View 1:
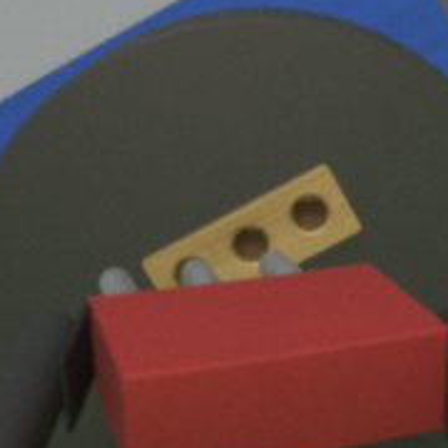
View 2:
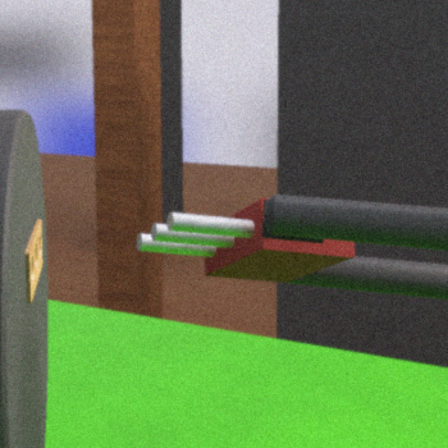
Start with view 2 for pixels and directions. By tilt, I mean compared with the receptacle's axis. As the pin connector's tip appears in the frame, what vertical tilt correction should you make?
Tip tilted down
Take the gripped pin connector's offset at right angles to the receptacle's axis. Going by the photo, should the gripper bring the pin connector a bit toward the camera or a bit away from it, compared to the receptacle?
A bit away from the camera, 5.8 mm.
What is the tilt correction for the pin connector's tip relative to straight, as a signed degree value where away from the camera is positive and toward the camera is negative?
+17°
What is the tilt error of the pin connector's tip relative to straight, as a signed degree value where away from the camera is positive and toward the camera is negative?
-17°
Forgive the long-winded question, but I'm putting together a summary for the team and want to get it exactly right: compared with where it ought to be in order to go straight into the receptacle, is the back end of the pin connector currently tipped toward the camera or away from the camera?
Away
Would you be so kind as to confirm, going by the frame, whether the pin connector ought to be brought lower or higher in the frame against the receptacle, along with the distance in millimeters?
Lower, 7.0 mm
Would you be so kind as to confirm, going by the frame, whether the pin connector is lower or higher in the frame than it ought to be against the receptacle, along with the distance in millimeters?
Higher, 7.0 mm
